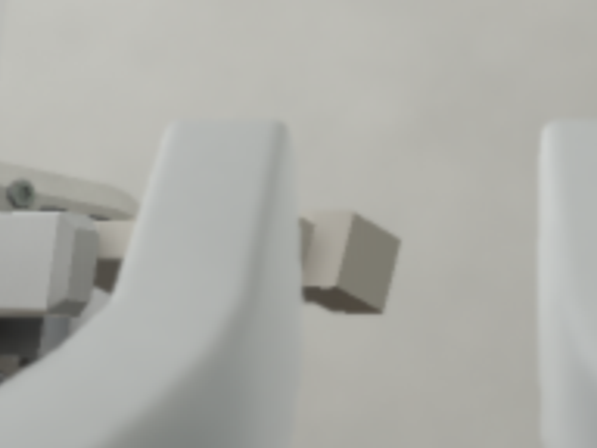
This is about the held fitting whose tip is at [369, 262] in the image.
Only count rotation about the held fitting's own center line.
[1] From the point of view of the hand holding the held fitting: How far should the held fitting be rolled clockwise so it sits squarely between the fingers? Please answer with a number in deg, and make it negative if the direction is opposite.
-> 12
